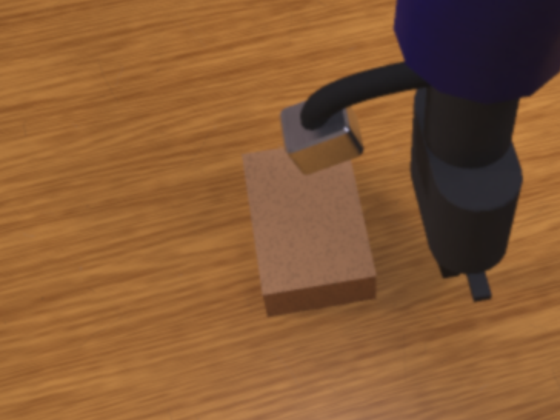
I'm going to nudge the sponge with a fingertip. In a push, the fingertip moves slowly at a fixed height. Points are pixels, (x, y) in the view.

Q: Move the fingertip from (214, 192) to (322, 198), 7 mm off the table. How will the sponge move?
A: It slides, and turns clockwise by about 35° (seen from above).
